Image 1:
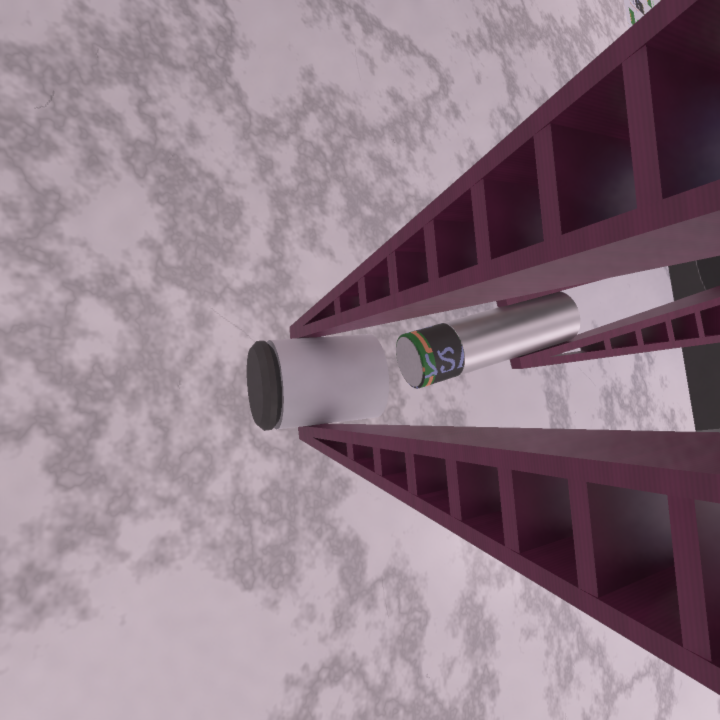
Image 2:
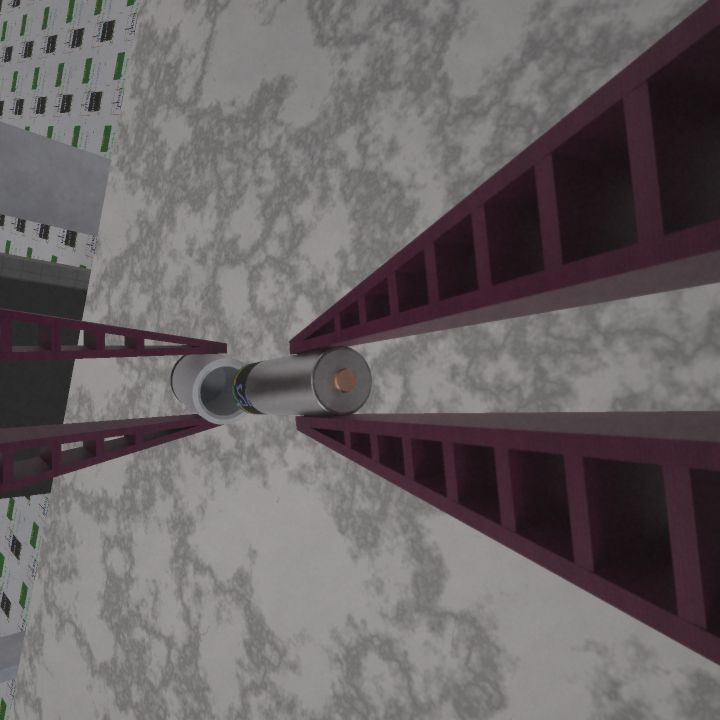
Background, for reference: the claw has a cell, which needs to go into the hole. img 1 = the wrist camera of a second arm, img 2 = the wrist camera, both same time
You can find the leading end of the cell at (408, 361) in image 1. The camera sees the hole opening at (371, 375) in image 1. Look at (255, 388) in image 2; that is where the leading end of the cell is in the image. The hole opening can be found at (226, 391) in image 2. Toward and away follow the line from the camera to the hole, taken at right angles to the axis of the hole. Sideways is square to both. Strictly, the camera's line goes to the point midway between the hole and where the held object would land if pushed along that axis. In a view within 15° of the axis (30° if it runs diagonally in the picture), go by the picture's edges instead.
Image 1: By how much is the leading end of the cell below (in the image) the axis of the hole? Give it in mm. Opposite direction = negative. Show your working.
Tip at (408, 361), hole at (371, 375)
Gap along the axis ≈ 12.2 mm
Pushed straight in, it lands at (363, 365)
Its miss has a component of 10.9 px toward the top of the picture
Scale that way ≈ 4.18 px/mm
Offset = 10.9 / 4.18 = 2.6 mm
=> -2.6

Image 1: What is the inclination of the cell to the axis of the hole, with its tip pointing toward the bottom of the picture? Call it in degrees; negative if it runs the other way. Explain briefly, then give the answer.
Tip at (408, 361)
50 mm back along its center line: (562, 315)
If it were straight, that would be at (567, 348)
The difference has a component of 33.3 px toward the top of the picture
At about 3.54 px/mm, that's 33.3 / 3.54 = 9.4 mm
Its rear end leans asin(9.4 / 50) = 11° that way, so its tip points toward the bottom of the picture
=> 11

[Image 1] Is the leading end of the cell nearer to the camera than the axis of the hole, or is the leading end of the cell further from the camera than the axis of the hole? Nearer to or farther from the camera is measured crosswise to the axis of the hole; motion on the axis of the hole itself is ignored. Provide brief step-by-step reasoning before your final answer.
Image 1: tip at (408, 361), hole at (371, 375)
Image 2: tip at (255, 388), hole at (226, 391)
Let g be the gap along the axis, d the offset away from image 1's camera, and s the offset downward in image 1
s ≈ -2.6 mm
In image 1 it looks 9.6 mm out along the axis: 0.92 g - 0.38 d = 9.6
In image 2 it looks 6.7 mm out along the axis: 0.35 g + 0.82 d + 0.45 s = 6.7
Solving: g = 12.2 mm, d = 4.4 mm
=> Further
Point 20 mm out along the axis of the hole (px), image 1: (445, 369)
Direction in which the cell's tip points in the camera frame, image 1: [-0.90, 0.26, -0.36]
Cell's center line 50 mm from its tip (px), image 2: (343, 380)
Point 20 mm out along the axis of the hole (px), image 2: (250, 403)
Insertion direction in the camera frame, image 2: [-0.52, -0.11, 0.85]
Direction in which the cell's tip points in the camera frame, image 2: [-0.51, 0.07, 0.86]
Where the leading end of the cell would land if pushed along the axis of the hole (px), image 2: (240, 382)

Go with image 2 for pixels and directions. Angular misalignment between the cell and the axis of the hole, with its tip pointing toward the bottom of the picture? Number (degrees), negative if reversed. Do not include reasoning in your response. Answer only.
10

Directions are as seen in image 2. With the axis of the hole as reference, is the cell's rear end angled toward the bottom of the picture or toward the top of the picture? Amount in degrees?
Up, 10°

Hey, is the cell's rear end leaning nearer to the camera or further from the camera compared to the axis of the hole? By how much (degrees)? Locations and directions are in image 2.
Nearer, 5°

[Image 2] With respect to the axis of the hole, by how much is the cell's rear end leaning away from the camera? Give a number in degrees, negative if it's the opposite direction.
-5
